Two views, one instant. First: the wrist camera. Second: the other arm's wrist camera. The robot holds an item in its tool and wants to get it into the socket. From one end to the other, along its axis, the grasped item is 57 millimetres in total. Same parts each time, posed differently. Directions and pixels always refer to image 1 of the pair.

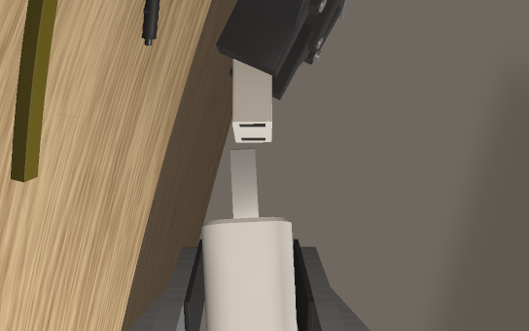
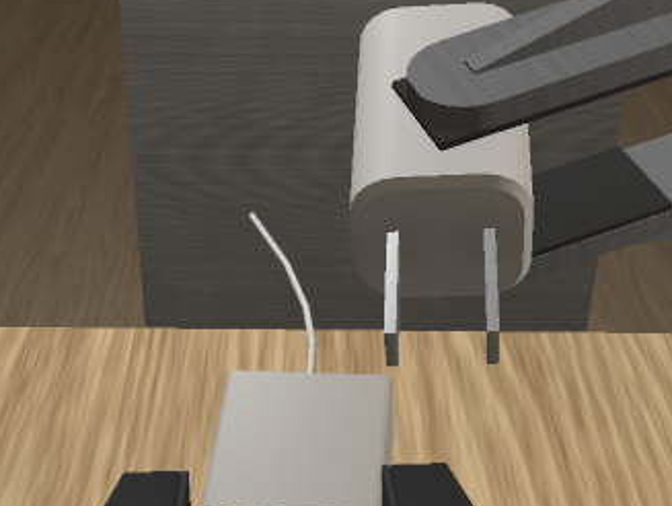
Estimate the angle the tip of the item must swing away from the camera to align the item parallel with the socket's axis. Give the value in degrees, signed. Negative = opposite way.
+2

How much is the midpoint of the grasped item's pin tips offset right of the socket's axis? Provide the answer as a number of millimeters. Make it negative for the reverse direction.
-3

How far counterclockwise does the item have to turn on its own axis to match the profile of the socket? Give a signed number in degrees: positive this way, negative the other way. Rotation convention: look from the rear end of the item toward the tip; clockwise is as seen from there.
+2

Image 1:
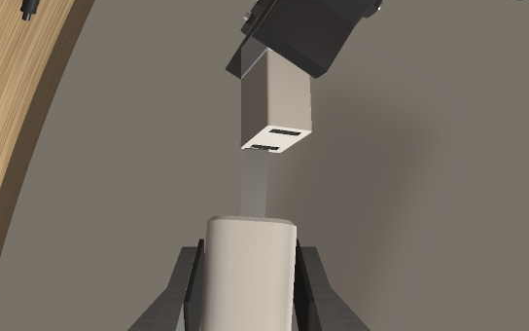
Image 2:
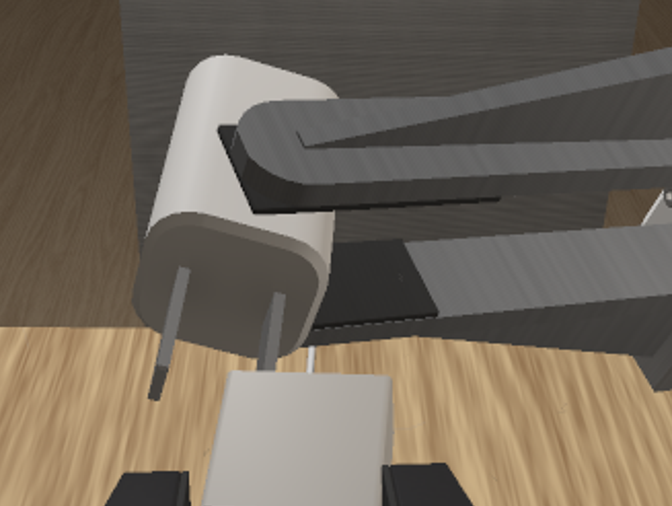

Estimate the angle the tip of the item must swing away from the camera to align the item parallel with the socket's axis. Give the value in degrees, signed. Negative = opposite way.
+1

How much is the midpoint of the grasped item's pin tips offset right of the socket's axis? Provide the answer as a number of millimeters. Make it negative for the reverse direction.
-5

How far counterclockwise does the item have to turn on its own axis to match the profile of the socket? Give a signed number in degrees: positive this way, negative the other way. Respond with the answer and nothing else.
-20

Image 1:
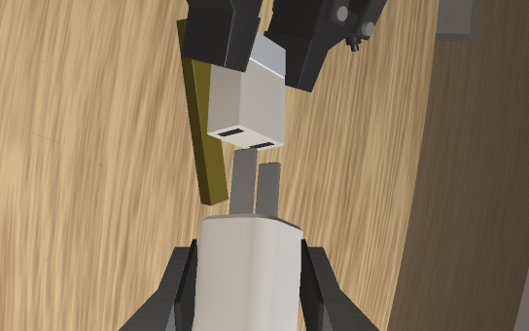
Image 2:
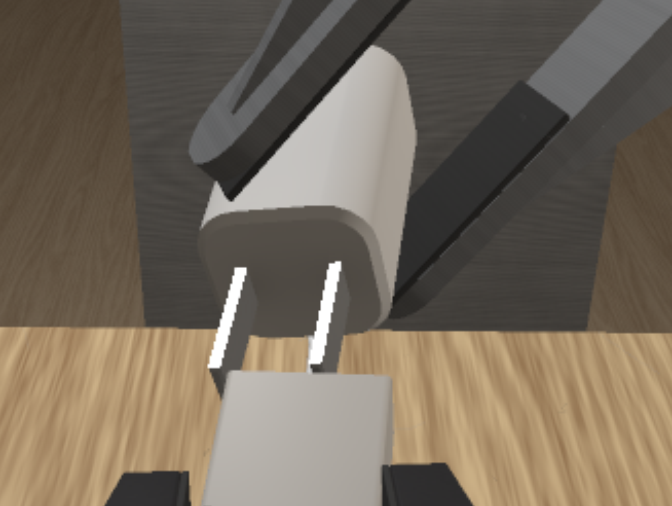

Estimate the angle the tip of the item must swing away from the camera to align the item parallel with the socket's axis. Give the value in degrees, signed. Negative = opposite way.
-1

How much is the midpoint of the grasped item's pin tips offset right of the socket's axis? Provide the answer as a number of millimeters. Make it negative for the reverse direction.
+3

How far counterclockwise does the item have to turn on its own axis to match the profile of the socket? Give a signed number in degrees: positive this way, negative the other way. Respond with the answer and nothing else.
+8

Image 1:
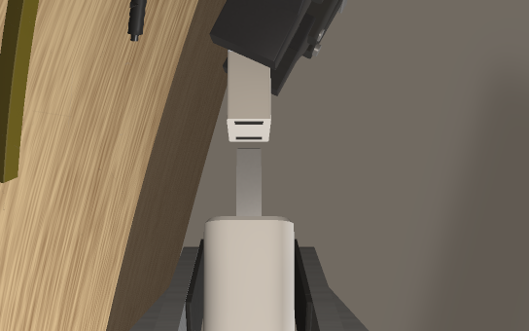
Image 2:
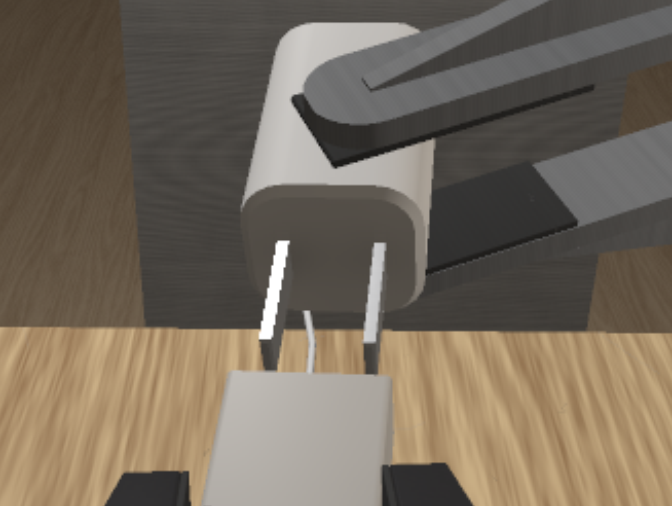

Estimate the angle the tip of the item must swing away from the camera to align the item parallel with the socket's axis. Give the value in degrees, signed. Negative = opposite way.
0

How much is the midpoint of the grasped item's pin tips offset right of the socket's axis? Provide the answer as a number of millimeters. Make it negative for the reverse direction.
0

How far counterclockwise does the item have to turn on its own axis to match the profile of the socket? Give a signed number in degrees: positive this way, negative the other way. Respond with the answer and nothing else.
0

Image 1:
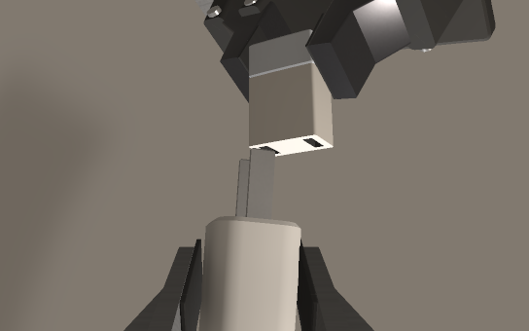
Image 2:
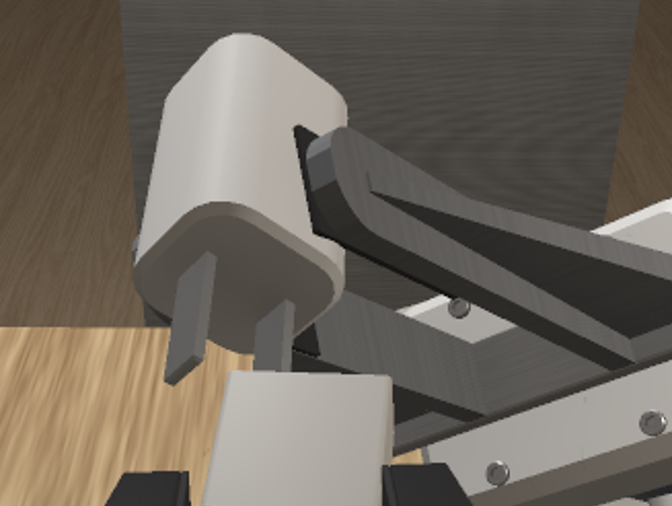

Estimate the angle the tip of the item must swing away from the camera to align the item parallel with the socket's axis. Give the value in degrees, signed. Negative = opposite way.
+2

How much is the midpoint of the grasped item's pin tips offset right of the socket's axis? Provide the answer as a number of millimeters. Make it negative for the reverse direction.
-9

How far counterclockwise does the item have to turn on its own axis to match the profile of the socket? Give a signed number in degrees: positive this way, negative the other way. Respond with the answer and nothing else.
-44
